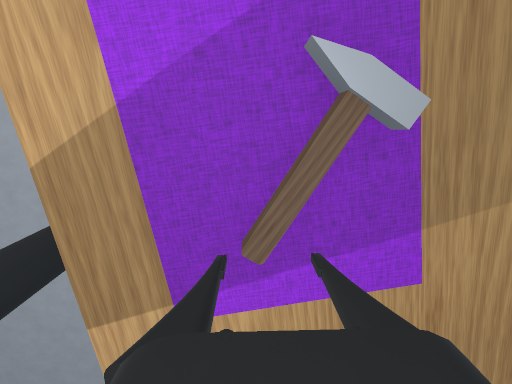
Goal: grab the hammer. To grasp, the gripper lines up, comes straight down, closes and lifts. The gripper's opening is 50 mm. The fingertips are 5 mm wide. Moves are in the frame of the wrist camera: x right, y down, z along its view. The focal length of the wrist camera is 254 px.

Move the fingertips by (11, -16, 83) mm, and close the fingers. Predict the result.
It swings in the fingers, since they grip too far from its center of mass.

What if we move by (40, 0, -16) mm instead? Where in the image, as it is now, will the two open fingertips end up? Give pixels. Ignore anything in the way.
(299, 266) and (392, 264)

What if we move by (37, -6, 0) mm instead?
(289, 248) and (373, 247)

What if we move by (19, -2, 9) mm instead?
(258, 250) and (337, 249)
